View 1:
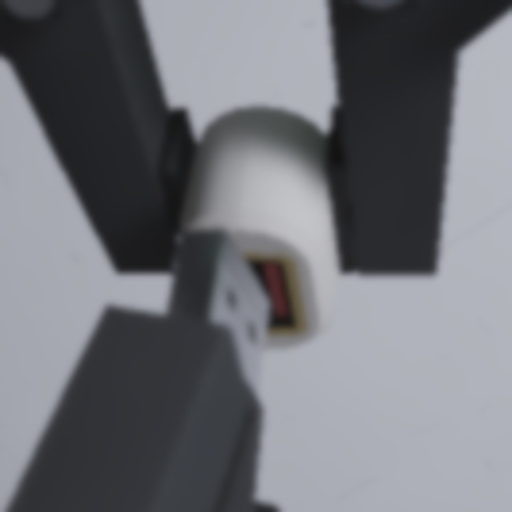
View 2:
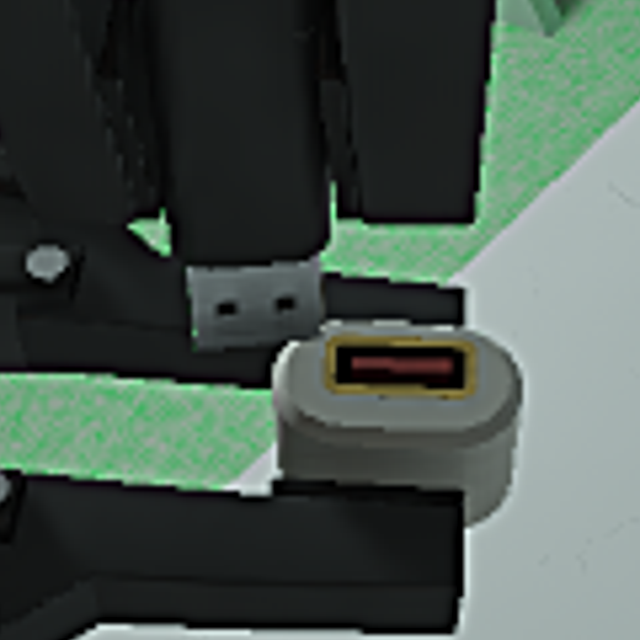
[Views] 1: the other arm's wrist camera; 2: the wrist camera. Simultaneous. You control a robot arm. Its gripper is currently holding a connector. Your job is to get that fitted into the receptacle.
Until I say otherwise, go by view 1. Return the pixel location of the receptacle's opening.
(266, 296)
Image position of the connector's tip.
(226, 267)
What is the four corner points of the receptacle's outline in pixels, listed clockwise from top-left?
(233, 260), (283, 260), (297, 329), (251, 329)
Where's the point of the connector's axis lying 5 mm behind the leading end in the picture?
(219, 312)
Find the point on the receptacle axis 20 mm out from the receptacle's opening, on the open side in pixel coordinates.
(247, 467)
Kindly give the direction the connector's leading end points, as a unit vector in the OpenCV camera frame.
[0.00, -0.78, 0.63]
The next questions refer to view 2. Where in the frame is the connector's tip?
(257, 328)
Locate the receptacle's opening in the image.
(400, 366)
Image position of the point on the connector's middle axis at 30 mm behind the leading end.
(239, 81)
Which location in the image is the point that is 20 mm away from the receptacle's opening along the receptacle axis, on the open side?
(404, 222)
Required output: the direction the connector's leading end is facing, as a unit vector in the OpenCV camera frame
[-0.04, 0.75, 0.66]
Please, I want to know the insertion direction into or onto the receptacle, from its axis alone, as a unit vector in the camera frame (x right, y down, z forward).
[-0.04, 0.75, 0.66]
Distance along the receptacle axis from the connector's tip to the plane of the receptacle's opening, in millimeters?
6.3 mm
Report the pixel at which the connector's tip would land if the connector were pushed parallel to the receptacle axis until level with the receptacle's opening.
(261, 369)
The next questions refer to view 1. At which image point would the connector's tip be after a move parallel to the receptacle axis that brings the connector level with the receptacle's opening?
(234, 215)
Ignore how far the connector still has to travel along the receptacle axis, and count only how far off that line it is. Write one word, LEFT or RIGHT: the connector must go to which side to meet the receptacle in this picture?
RIGHT
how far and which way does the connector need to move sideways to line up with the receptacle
4.3 mm right
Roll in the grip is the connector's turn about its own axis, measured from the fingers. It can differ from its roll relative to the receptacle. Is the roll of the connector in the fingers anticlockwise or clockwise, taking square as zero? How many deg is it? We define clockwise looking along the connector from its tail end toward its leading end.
anticlockwise, 11 deg
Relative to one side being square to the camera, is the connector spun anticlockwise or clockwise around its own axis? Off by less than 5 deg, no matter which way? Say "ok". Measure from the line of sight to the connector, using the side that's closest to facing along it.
anticlockwise
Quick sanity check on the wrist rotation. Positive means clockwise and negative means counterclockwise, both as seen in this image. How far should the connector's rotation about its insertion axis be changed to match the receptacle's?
11°
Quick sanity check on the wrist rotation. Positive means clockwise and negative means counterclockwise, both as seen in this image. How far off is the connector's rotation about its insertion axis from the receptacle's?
-11°
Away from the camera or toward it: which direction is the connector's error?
Toward the camera.
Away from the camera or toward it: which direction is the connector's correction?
Away from the camera.
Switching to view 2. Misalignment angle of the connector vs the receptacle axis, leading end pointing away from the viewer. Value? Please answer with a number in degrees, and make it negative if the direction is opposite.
0
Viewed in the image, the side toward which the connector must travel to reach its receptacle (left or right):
Right
